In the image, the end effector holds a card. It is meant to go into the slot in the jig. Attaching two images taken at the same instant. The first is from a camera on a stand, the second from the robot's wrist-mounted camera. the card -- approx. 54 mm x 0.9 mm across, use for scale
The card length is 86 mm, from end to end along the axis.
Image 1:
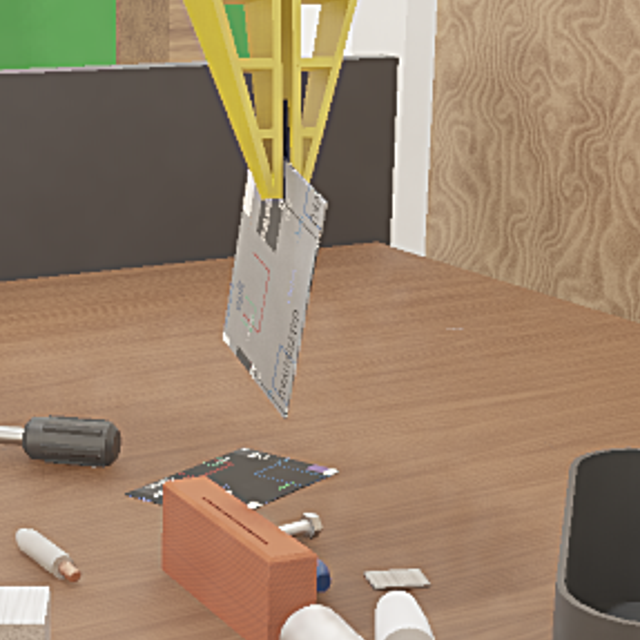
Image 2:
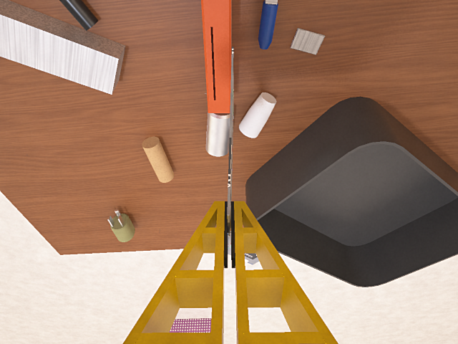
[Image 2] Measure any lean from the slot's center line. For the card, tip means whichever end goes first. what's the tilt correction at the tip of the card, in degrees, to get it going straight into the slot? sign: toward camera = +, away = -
-18.6°
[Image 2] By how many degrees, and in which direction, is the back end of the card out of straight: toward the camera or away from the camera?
18.6°, away from the camera
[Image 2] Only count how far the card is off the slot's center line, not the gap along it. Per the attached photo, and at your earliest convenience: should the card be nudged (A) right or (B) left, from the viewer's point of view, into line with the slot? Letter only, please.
B
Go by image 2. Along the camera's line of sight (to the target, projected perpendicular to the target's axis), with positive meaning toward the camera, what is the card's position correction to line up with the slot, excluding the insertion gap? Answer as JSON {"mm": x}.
{"mm": -14.8}
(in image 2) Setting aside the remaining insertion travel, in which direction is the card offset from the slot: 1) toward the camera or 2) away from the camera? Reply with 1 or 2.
1
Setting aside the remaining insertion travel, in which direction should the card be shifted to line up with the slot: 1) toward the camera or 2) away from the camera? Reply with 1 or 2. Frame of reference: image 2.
2
